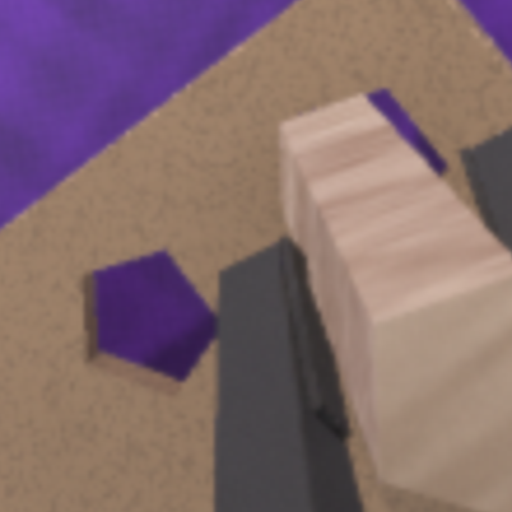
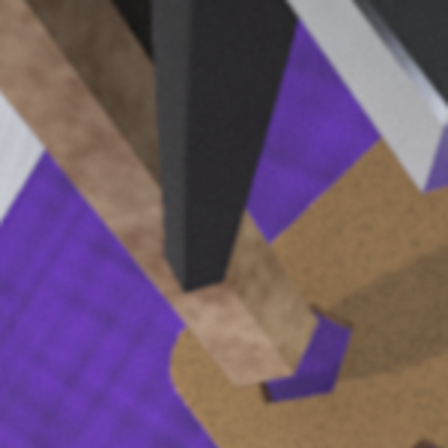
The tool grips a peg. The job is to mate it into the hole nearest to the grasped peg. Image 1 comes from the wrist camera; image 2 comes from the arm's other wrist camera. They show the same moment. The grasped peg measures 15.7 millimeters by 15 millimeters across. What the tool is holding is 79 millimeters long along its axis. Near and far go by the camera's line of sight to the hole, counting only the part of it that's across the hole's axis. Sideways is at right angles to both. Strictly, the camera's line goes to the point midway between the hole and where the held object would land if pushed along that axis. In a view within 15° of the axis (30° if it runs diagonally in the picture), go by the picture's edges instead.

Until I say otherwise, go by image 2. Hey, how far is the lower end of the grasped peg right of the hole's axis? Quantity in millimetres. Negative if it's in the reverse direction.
-2
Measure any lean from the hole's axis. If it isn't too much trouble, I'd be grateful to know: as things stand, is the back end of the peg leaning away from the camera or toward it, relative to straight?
Away
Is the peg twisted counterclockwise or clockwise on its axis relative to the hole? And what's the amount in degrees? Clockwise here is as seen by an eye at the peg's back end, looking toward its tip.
Clockwise, 0.4°
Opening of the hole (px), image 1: (363, 166)
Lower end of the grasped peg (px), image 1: (341, 165)
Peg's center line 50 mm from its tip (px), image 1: (412, 279)
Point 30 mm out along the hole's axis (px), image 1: (327, 239)
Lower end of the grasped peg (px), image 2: (269, 345)
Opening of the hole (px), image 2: (298, 352)
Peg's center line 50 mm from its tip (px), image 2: (89, 96)
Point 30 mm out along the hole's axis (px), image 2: (215, 267)
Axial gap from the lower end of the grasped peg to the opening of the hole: 7 mm
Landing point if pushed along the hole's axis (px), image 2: (287, 363)
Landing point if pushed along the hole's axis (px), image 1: (350, 150)
